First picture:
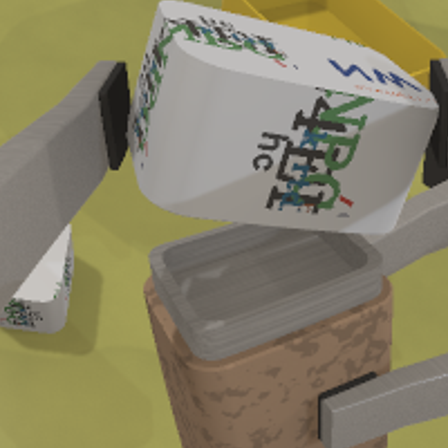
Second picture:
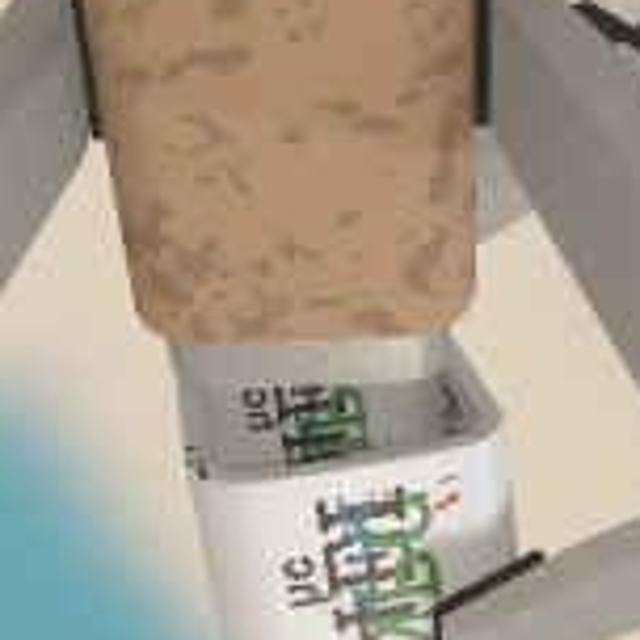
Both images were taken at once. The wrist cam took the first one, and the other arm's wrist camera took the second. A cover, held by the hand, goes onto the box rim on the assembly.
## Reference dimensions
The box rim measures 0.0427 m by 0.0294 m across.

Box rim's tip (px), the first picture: (263, 258)
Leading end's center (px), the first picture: (257, 177)
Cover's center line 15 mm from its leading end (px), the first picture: (280, 107)
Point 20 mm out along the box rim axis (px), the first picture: (257, 176)
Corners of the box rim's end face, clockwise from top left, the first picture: (142, 249), (317, 196), (391, 262), (194, 336)
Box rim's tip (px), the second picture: (310, 256)
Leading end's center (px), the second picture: (322, 377)
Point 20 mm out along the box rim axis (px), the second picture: (322, 378)
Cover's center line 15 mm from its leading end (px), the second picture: (337, 479)
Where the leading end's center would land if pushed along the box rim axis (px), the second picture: (310, 256)
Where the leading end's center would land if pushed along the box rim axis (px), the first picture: (263, 258)
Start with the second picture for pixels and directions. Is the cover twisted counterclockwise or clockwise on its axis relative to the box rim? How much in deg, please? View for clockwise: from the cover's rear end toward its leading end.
Clockwise, 10 degrees
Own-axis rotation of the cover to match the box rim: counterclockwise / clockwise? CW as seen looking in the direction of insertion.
Counterclockwise
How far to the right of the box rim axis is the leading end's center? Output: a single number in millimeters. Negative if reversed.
0
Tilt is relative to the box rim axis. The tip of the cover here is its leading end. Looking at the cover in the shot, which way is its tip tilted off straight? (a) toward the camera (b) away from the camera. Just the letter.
b
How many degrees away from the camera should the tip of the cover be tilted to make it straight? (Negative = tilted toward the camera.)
-20°
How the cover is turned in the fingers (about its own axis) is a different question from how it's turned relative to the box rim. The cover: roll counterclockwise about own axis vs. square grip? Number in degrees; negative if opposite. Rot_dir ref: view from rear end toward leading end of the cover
+21
